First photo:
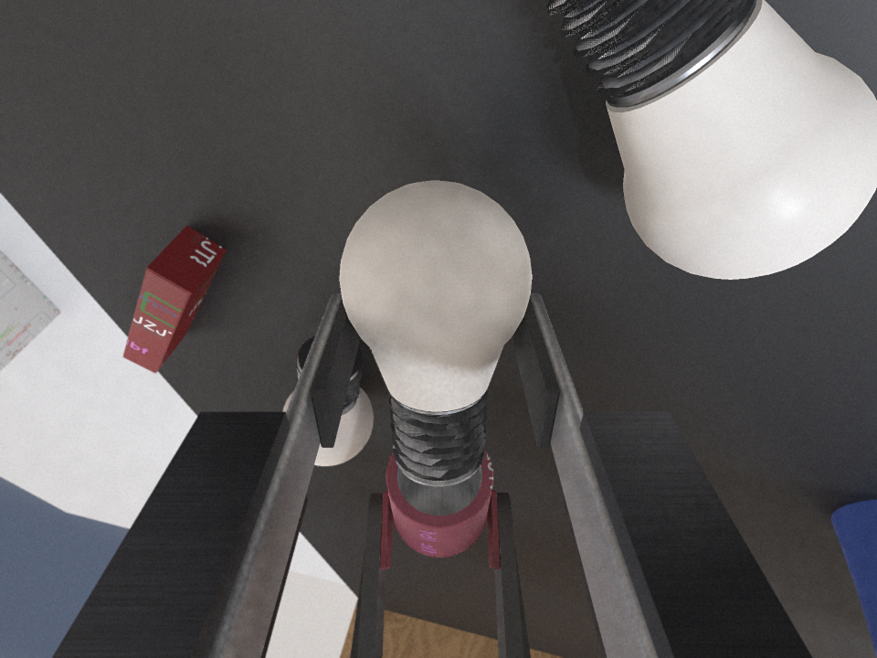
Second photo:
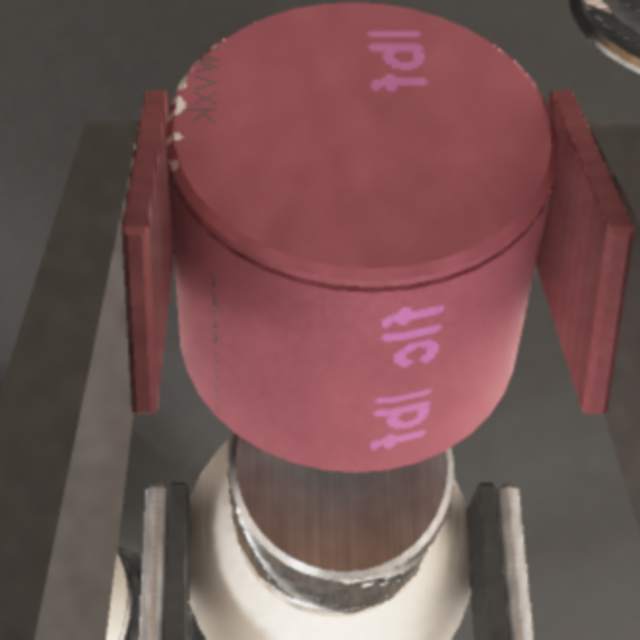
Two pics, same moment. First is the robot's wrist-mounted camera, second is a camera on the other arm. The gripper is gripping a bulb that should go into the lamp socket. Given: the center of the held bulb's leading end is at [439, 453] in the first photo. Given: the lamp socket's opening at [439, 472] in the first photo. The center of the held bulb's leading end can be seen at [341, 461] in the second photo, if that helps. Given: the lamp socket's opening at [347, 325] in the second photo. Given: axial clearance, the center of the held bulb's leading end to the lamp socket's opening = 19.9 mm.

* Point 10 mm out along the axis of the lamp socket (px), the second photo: [343, 382]
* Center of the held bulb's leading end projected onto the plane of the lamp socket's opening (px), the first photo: [439, 483]
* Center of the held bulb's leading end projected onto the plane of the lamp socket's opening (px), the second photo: [349, 354]
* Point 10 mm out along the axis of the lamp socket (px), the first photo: [439, 458]
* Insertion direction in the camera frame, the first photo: [0.00, 0.67, 0.74]
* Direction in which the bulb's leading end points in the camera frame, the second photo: [-0.01, -0.46, -0.89]

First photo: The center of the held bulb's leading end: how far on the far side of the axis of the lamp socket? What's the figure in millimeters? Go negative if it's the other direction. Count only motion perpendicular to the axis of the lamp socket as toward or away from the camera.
-3.5
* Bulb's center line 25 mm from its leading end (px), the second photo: [333, 508]
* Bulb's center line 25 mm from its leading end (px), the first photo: [437, 381]

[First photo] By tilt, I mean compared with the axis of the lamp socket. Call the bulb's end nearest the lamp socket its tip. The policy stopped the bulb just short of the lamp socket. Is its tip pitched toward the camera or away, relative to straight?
Its tip is pitched toward the camera.

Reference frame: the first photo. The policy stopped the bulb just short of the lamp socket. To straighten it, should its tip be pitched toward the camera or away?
Its tip should be pitched away from the camera.
